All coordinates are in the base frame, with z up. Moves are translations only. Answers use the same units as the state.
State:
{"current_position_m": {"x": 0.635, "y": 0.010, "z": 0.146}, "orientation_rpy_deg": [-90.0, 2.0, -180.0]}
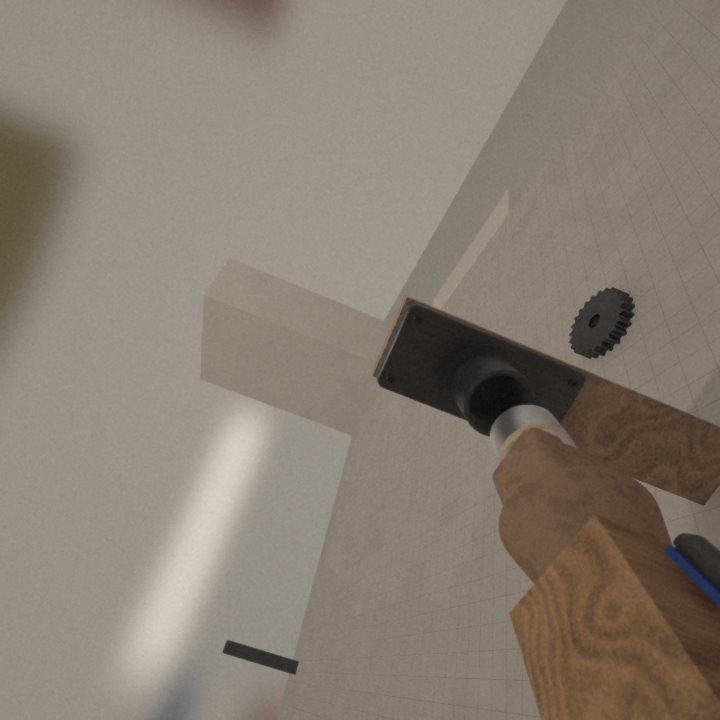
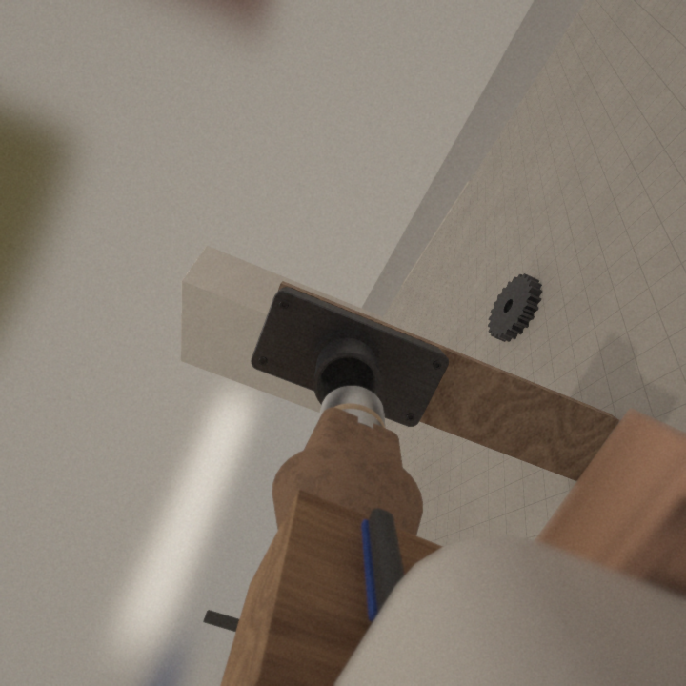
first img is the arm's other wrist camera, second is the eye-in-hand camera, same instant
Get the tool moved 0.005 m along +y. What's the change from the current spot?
{"x": 0.000, "y": 0.005, "z": 0.000}
